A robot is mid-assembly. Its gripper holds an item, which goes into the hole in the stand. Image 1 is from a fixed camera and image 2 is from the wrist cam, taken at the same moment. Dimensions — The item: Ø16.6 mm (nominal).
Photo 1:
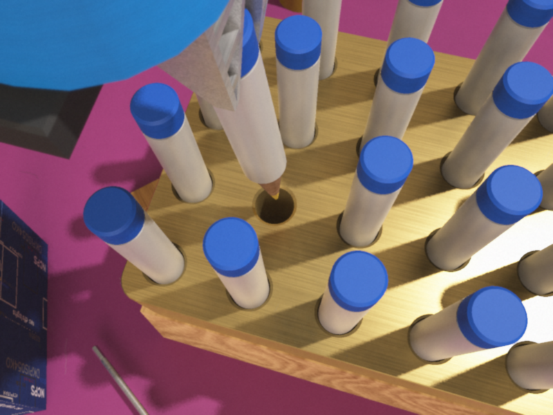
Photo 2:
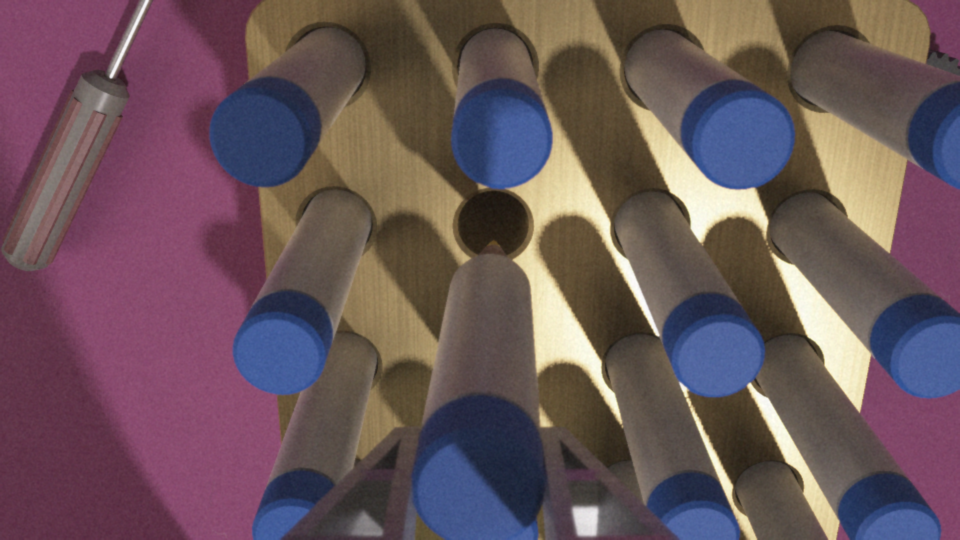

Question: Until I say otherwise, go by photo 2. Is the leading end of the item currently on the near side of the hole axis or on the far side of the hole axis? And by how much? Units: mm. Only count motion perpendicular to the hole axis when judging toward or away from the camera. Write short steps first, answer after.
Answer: Photo 2: leading end at (493, 243), hole at (493, 226)
Photo 1: leading end at (276, 197), hole at (274, 204)
Let g be the gap along the axis, d the offset away from photo 2's camera, and s the offset to the right in photo 2
s ≈ -0.1 mm
In photo 2 it looks 4.2 mm out along the axis: 0.33 g + 0.94 d = 4.2
In photo 1 it looks 2.9 mm out along the axis: 0.35 g - 0.3 d + 0.89 s = 2.9
Solving: g = 9.5 mm, d = 1.1 mm
Answer: Far side, 1.1 mm
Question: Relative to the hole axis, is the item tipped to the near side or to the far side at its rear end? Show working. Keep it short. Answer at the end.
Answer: Leading end at (493, 243)
50 mm back along its center line: (489, 315)
If it were straight, that would be at (497, 335)
The difference has a component of 20.0 px to the near side
At about 4.77 px/mm, that's 20.0 / 4.77 = 4.2 mm
Its rear end leans asin(4.2 / 50) = 5° that way, so its leading end points to the far side
Answer: Near side
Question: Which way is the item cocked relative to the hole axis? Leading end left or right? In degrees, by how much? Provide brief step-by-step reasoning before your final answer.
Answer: Leading end at (493, 243)
50 mm back along its center line: (489, 315)
If it were straight, that would be at (497, 335)
The difference has a component of 7.6 px left
At about 5.27 px/mm, that's 7.6 / 5.27 = 1.4 mm
Its rear end leans asin(1.4 / 50) = 2° that way, so its leading end points right
Answer: Right, 2 degrees
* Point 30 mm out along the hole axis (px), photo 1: (271, 178)
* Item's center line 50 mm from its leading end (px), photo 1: (258, 147)
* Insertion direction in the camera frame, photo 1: [0.04, 0.35, 0.94]
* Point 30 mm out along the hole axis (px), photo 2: (495, 271)
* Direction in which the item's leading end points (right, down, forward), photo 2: [0.03, -0.30, 0.95]
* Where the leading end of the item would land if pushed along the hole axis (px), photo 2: (493, 230)
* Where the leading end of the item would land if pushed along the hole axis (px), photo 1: (276, 205)
